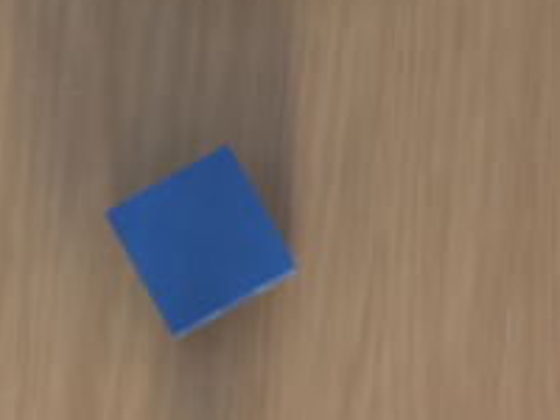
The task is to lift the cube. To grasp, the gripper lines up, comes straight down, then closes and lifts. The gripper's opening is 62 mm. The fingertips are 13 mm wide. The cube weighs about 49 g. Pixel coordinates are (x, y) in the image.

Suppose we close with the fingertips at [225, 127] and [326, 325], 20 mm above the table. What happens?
It's held firmly, and lifts cleanly.
